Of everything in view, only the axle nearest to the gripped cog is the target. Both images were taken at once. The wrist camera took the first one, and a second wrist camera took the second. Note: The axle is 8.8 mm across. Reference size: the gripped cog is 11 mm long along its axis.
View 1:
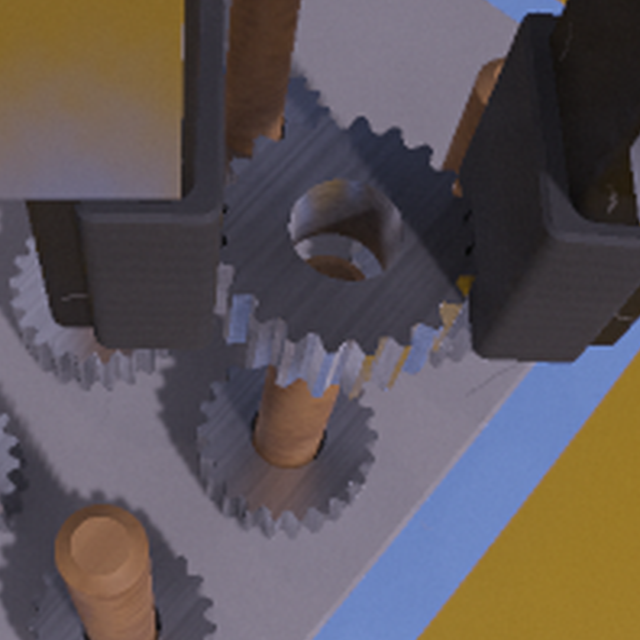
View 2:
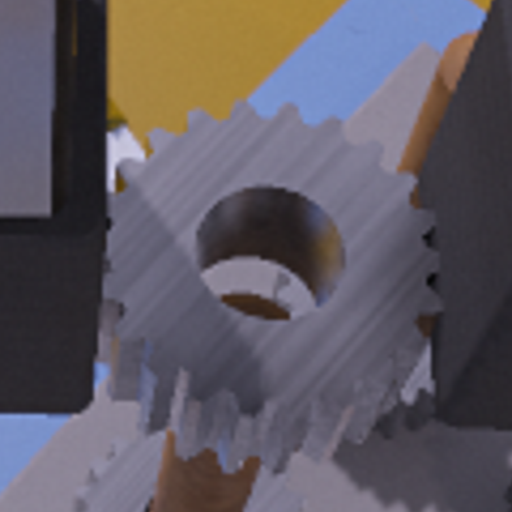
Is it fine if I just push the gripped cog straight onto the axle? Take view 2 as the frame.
Yes. It's lined up and straight, so slide it straight on.
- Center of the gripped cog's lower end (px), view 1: (332, 280)
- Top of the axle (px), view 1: (329, 287)
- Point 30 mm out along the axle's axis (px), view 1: (375, 127)
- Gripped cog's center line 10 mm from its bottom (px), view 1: (345, 234)
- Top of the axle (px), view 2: (247, 335)
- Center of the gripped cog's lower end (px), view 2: (250, 319)
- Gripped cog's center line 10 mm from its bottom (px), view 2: (268, 258)
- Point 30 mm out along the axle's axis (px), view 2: (307, 125)
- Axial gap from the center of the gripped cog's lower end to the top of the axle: 2 mm
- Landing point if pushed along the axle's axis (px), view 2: (247, 332)
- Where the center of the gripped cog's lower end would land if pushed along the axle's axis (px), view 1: (329, 290)
